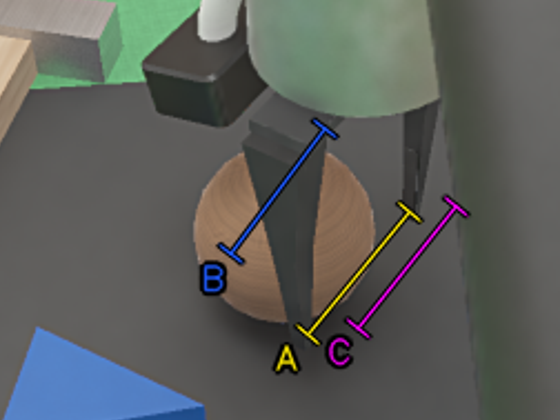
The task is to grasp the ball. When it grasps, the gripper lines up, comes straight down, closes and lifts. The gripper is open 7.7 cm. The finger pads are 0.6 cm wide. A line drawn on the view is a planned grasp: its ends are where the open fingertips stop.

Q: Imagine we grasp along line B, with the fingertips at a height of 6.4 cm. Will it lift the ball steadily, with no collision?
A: No.
